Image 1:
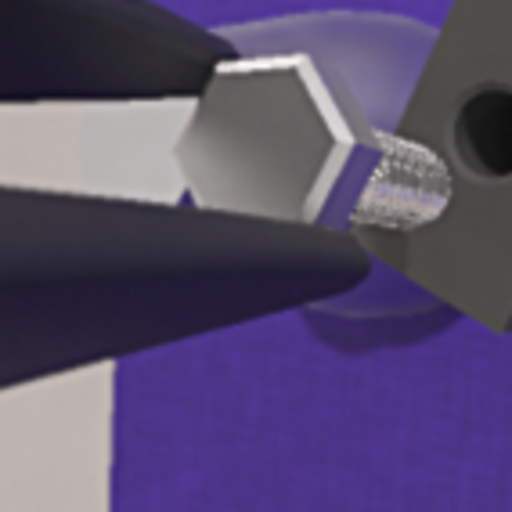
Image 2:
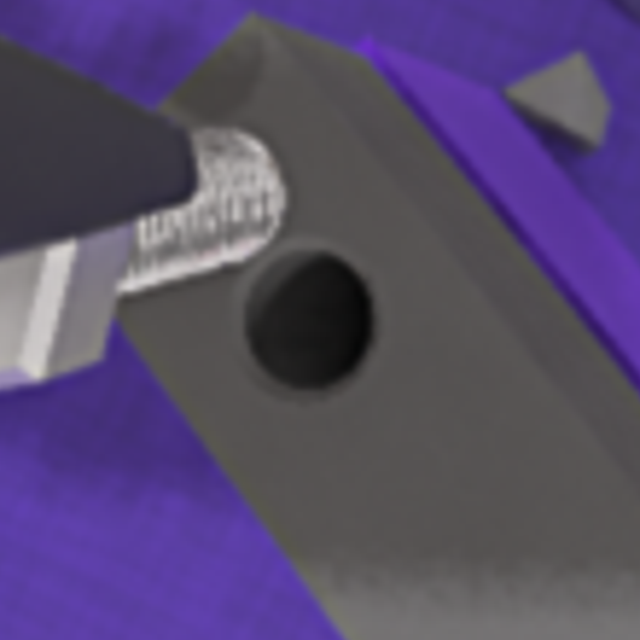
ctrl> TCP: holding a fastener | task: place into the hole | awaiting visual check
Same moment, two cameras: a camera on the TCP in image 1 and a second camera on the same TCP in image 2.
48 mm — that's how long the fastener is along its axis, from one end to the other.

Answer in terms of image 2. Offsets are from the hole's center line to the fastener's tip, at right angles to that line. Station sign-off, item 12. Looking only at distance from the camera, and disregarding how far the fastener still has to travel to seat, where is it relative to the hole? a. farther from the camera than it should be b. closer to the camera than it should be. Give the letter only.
a
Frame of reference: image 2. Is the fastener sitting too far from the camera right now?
Yes
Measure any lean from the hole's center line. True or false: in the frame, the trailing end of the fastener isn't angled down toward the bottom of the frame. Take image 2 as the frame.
False
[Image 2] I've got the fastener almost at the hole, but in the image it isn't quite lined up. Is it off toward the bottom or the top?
top
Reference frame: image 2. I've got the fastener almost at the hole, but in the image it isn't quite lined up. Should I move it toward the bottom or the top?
bottom
